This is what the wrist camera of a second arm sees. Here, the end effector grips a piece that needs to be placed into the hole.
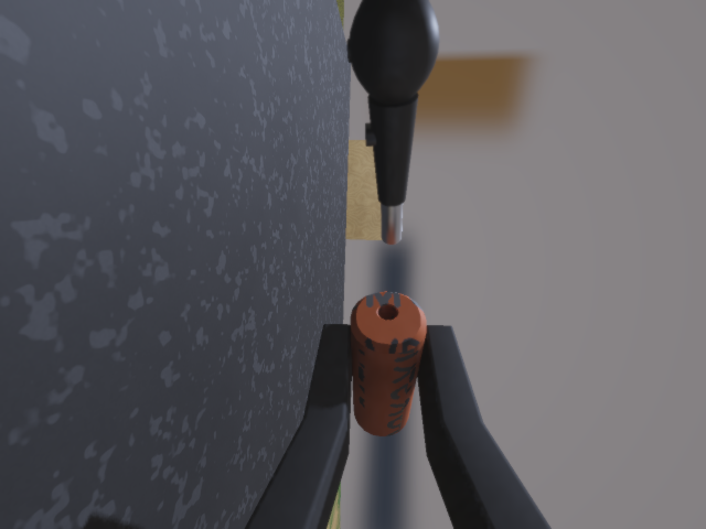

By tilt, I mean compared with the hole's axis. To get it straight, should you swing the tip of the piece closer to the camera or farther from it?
closer

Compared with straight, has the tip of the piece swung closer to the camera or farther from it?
farther

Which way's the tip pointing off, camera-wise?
Away from the camera.

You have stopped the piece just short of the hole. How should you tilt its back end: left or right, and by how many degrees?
Right, 2°

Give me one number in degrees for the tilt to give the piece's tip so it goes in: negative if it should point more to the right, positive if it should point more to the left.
+2°

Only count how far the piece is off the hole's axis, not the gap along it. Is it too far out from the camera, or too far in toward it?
Too far out from the camera, 4.6 mm.

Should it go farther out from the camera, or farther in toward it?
Farther in toward the camera, 4.6 mm.

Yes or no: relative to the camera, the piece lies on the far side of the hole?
Yes
